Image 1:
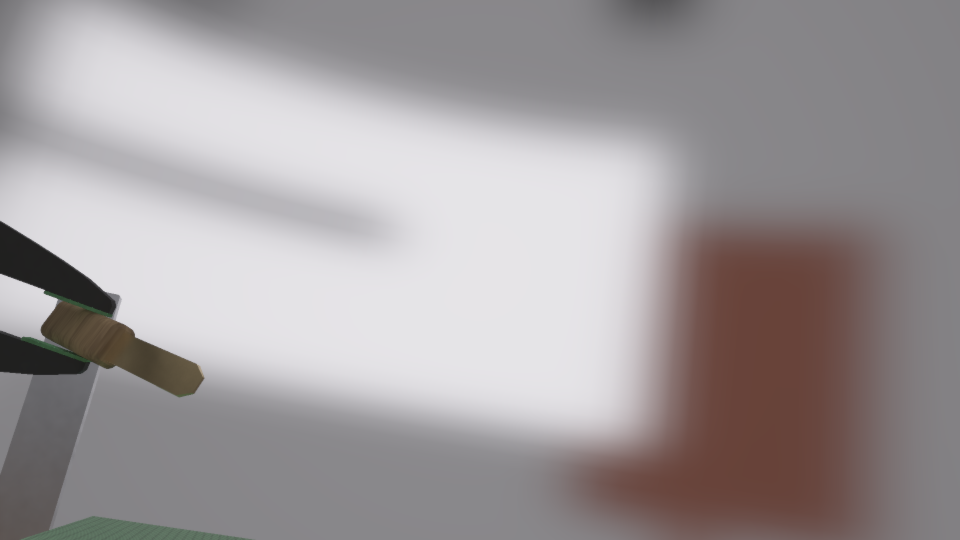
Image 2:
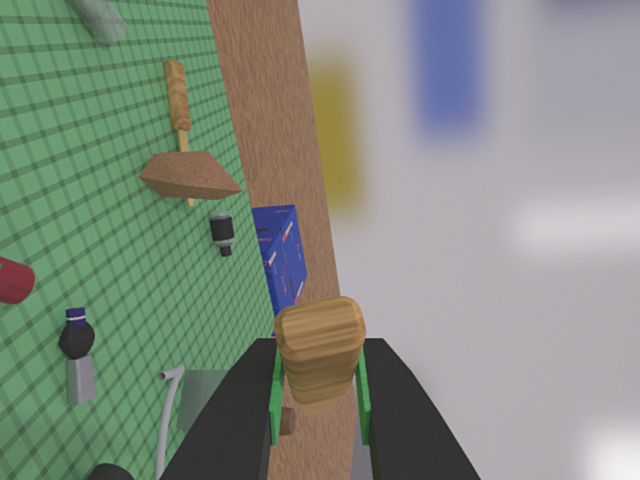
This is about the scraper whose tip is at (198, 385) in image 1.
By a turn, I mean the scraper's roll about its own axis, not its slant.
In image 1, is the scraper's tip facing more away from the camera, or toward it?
toward

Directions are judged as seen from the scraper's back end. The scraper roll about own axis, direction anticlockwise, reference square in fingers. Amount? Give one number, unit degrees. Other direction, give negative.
13

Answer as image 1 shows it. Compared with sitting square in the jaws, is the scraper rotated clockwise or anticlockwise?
clockwise
